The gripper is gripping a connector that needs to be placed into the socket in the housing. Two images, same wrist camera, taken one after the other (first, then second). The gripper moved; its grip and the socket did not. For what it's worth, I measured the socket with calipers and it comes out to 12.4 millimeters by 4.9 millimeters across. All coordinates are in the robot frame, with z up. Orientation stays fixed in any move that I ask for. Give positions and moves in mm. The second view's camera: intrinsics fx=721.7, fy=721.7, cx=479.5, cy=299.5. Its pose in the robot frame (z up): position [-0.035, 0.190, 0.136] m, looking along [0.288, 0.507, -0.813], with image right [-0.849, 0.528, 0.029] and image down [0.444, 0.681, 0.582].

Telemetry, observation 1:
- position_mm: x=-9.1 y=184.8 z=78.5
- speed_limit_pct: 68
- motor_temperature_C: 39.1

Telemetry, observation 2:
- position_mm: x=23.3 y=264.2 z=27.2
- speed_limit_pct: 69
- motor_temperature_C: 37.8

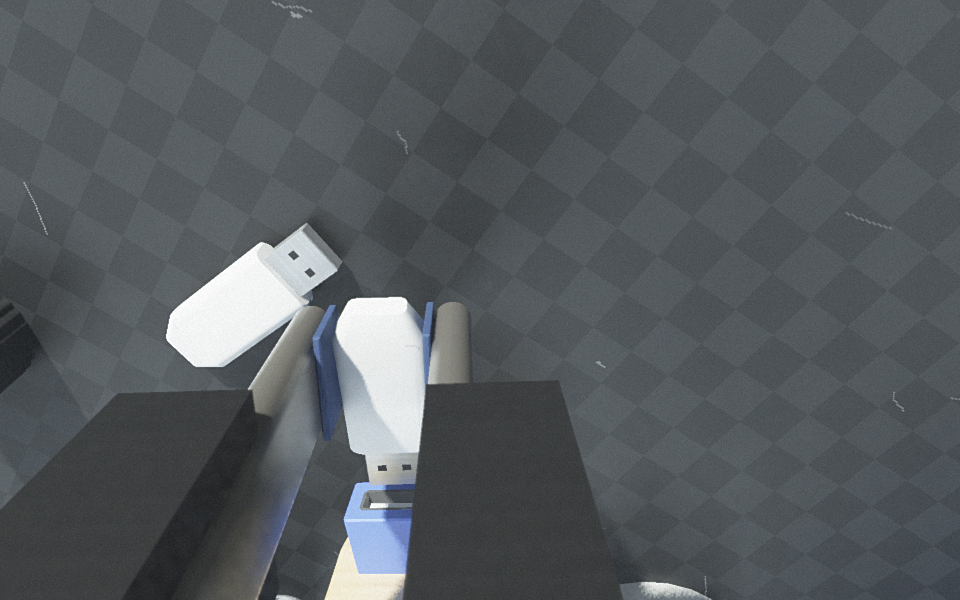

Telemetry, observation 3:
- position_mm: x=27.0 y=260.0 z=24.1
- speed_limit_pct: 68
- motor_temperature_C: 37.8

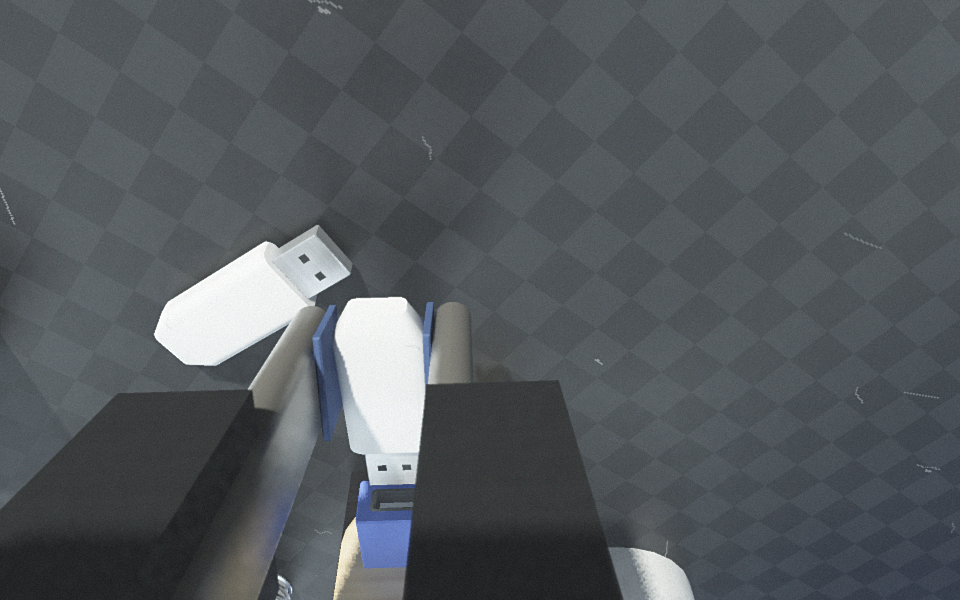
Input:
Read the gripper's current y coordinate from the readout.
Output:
260.0 mm

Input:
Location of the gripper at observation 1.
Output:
x=-9.1 y=184.8 z=78.5

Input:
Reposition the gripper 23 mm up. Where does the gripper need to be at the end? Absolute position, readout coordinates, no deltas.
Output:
x=27.0 y=260.0 z=47.1
